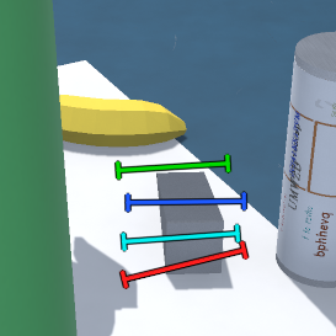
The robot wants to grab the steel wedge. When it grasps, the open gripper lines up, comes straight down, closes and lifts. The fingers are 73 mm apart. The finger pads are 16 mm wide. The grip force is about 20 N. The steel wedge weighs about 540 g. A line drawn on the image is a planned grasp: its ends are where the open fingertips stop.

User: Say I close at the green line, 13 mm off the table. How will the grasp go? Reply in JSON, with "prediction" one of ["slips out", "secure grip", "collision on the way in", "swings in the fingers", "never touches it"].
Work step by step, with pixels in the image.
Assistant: Open fingertips: (118, 170) and (227, 163)
Way in: clear.
Between the pads: nothing. They close 5 mm short of it.
Answer: {"prediction": "never touches it"}
